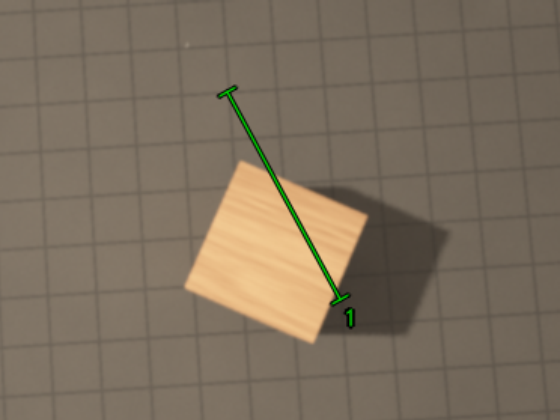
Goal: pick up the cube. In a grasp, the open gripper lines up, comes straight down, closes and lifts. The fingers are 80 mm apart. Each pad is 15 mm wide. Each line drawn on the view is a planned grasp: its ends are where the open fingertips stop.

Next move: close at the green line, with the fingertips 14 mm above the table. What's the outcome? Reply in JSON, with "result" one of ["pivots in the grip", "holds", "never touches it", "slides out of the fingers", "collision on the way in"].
{"result": "slides out of the fingers"}
